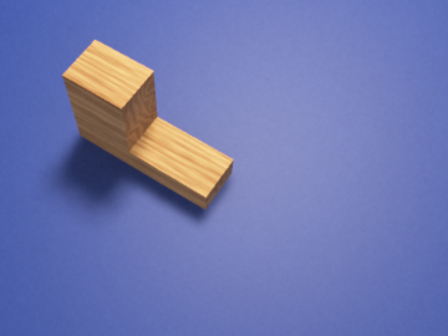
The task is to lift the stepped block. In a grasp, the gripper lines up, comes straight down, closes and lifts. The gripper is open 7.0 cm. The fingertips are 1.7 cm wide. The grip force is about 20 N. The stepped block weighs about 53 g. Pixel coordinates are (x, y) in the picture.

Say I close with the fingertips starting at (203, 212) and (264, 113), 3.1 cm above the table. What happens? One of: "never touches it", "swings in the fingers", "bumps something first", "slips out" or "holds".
never touches it
